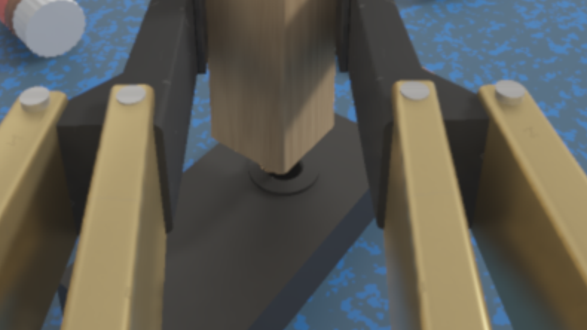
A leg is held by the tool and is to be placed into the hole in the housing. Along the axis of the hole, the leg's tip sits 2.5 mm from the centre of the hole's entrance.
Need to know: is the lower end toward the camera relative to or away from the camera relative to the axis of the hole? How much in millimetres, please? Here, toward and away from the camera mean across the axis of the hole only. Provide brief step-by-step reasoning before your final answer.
Lower end at (273, 162), hole at (284, 166)
Gap along the axis ≈ 2.5 mm
Pushed straight in, it lands at (273, 169)
Its miss has a component of 3.4 px toward the camera
Scale that way ≈ 2.64 px/mm
Offset = 3.4 / 2.64 = 1.3 mm
Answer: 1.3 mm toward
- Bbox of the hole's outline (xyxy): [267, 154, 301, 178]
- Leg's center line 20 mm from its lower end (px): (272, 102)
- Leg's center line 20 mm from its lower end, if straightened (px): (272, 102)
